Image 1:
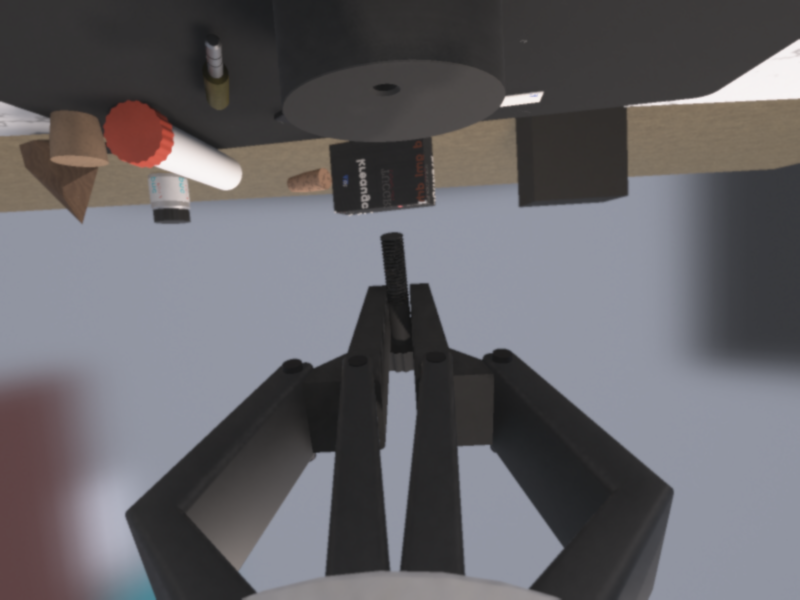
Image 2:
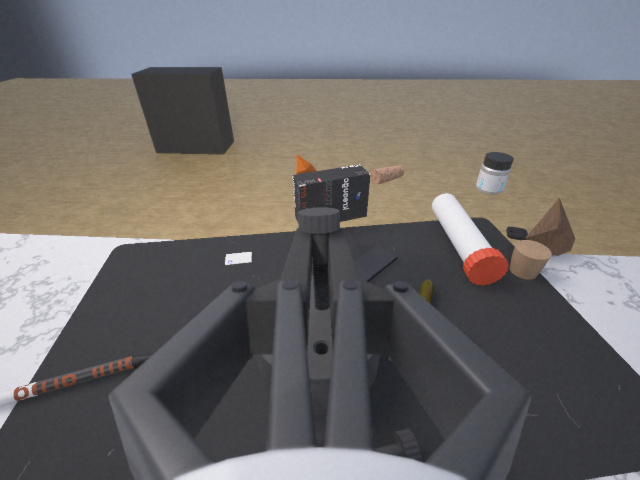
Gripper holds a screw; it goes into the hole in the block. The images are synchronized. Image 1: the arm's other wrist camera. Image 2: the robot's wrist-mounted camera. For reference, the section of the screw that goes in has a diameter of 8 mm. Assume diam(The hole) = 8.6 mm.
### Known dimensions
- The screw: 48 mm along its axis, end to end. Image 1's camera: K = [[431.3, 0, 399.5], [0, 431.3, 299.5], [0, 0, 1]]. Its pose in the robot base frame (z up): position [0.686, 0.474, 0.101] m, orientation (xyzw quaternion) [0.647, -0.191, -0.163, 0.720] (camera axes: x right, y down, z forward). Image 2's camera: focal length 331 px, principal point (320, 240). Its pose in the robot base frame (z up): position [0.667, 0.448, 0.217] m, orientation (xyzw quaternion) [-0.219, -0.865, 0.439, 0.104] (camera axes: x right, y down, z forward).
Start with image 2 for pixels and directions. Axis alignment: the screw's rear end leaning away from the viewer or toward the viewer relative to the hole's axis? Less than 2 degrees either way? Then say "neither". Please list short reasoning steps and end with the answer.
Tip at (322, 307)
30 mm back along its center line: (320, 249)
If it were straight, that would be at (321, 260)
The difference has a component of 14.1 px away from the viewer
At about 1.38 px/mm, that's 14.1 / 1.38 = 10.2 mm
Its rear end leans asin(10.2 / 30) = 20° that way, so its tip points toward the viewer
Answer: Away
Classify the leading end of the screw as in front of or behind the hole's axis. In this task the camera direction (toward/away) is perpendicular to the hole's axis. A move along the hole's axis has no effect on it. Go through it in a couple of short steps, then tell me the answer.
Image 2: tip at (322, 307), hole at (321, 347)
Image 1: tip at (391, 235), hole at (384, 90)
Let g be the gap along the axis, d the offset away from image 2's camera, and s the offset to the right in image 2
s ≈ 0.6 mm
In image 2 it looks 19.0 mm out along the axis: 0.58 g + 0.81 d = 19.0
In image 1 it looks 43.5 mm out along the axis: 0.93 g + 0.35 d + 0.01 s = 43.5
Solving: g = 51.9 mm, d = -13.7 mm
Answer: In front
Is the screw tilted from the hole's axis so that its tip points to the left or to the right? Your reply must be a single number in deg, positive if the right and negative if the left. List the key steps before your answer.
Tip at (322, 307)
30 mm back along its center line: (320, 249)
If it were straight, that would be at (321, 260)
The difference has a component of 1.6 px to the left
At about 2.19 px/mm, that's 1.6 / 2.19 = 0.7 mm
Its rear end leans asin(0.7 / 30) = 1° that way, so its tip points to the right
Answer: 1
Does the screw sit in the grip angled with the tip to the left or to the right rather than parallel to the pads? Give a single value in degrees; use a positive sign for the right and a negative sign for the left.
2
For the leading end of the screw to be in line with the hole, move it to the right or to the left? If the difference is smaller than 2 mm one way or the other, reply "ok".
ok
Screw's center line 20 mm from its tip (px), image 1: (397, 289)
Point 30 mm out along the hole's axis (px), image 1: (390, 176)
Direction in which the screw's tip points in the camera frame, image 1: [-0.09, -0.90, -0.42]
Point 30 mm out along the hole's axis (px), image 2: (321, 315)
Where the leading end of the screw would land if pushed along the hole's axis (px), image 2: (322, 367)
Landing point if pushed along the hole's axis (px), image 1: (380, 73)
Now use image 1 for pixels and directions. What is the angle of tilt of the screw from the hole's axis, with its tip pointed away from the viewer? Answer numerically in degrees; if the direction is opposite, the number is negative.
-20
